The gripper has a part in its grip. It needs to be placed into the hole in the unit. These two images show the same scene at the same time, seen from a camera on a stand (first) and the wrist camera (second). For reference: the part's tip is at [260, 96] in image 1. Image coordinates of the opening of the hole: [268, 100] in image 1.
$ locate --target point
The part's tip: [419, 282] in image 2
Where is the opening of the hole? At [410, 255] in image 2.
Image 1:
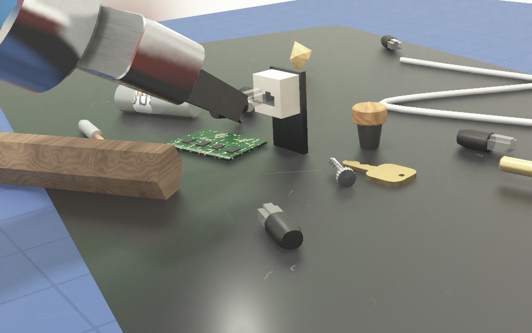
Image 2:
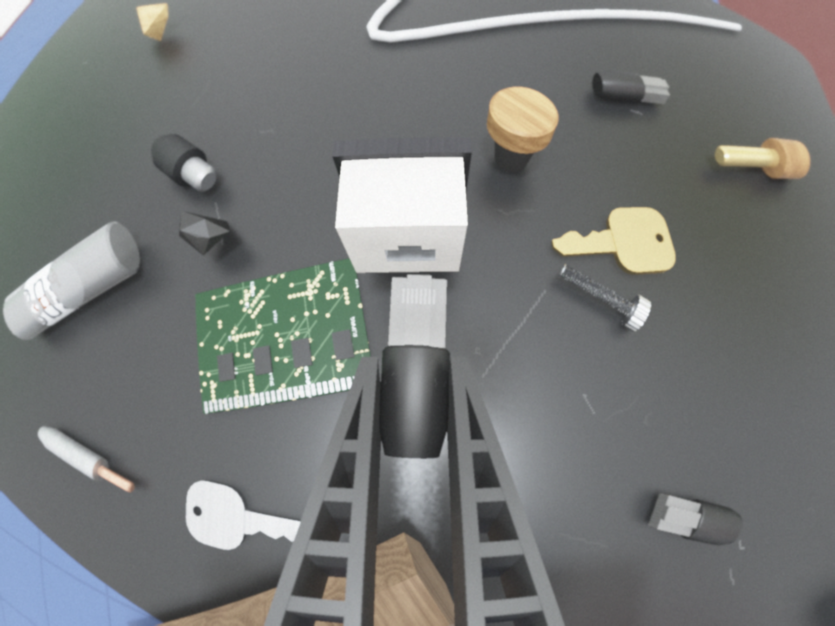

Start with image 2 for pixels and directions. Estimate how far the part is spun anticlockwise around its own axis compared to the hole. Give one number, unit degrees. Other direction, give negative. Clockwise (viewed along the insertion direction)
-2.0
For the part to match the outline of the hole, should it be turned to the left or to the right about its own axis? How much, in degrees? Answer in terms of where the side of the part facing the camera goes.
left, 2.0°
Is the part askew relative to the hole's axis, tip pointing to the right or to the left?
right
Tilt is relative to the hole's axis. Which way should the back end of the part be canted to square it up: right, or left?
It should be canted right.
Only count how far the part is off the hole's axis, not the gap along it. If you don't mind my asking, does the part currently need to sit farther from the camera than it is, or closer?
farther
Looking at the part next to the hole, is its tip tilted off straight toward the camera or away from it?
Its tip is tilted off toward the camera.
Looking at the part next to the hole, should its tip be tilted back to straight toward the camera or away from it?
Its tip should be tilted back away from the camera.
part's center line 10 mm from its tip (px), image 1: [248, 100]
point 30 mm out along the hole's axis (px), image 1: [233, 109]
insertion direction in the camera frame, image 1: [0.75, -0.27, 0.60]
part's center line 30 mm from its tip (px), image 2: [413, 420]
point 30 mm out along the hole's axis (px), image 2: [410, 381]
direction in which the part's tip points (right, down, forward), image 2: [0.04, -0.97, 0.23]
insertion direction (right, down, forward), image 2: [0.00, -0.96, 0.27]
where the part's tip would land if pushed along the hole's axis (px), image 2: [419, 247]
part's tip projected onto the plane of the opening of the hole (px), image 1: [270, 93]
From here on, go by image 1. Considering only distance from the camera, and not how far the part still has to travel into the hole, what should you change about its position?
Move it farther from the camera
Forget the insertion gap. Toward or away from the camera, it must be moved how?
Away from the camera
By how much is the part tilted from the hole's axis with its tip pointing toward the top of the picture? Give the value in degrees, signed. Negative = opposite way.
1.0
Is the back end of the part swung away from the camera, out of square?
Yes
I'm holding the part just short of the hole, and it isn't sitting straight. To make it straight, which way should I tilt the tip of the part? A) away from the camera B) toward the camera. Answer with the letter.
A
